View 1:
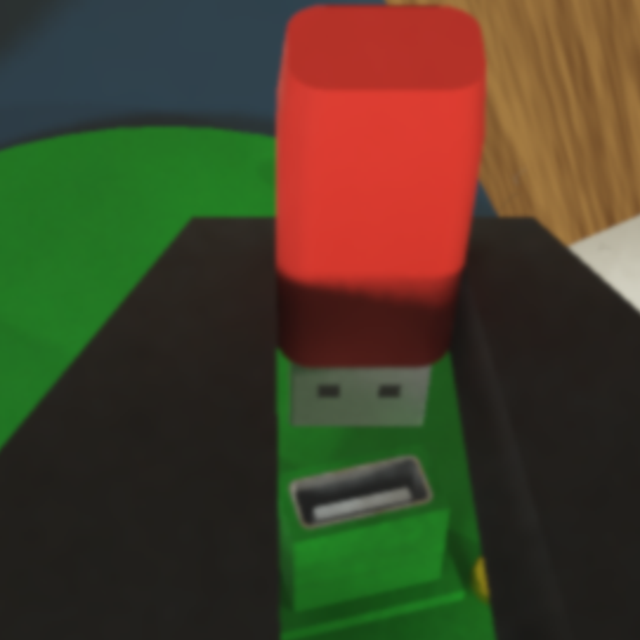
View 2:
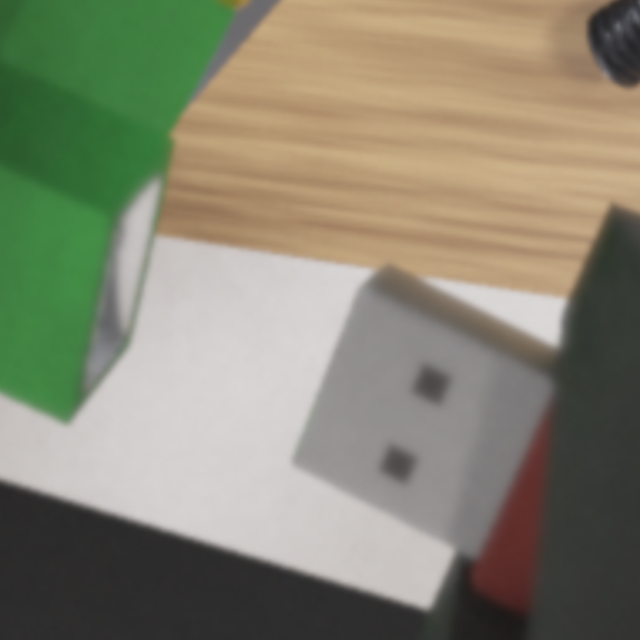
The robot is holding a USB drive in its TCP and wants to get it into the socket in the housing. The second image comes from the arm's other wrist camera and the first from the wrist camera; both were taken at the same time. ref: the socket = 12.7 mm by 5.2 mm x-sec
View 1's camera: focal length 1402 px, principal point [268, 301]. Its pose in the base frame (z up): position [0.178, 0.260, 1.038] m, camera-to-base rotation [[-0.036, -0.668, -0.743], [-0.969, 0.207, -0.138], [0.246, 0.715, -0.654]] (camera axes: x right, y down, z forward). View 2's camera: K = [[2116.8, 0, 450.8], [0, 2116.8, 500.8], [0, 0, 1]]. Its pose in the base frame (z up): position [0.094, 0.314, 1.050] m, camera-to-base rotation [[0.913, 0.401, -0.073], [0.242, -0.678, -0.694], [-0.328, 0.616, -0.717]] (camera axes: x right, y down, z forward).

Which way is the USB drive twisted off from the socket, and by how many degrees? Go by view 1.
Clockwise, 14°
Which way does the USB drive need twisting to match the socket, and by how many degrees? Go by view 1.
Counterclockwise, 14°
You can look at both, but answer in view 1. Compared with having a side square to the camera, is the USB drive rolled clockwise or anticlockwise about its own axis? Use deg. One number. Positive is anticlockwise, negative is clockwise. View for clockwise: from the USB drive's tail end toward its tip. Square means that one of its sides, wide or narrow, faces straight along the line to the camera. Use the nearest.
6
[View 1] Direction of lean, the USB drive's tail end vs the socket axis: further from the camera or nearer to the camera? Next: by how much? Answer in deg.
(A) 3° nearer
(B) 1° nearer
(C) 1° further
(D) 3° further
A
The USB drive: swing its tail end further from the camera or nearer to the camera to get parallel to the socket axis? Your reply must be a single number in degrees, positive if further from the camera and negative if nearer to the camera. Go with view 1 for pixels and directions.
3
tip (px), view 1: [355, 406]
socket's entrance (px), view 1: [360, 491]
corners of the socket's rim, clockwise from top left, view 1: [291, 484], [413, 457], [430, 499], [304, 527]
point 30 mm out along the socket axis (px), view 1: [373, 282]
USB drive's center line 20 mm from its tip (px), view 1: [366, 265]
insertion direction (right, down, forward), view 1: [0.01, 0.67, 0.74]
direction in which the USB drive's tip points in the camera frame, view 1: [0.00, 0.63, 0.78]
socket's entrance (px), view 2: [121, 286]
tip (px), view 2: [336, 363]
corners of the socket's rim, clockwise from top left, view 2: [160, 174], [123, 342], [84, 393], [118, 223]
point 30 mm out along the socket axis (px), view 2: [612, 510]
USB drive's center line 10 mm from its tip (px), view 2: [497, 444]
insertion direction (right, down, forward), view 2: [-0.91, -0.42, 0.06]
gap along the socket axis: 12.8 mm
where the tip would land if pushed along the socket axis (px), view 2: [129, 268]
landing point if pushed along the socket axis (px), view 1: [350, 486]
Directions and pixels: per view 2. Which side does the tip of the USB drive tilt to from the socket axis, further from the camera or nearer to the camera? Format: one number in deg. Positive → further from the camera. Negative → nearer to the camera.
3
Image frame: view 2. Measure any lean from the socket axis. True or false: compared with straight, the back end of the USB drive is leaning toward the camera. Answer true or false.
true
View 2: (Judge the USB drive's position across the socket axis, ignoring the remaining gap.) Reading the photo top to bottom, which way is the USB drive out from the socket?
Toward the top
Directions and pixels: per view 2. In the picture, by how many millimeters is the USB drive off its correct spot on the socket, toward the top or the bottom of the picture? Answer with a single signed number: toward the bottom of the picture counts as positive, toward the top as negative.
-1.1 mm
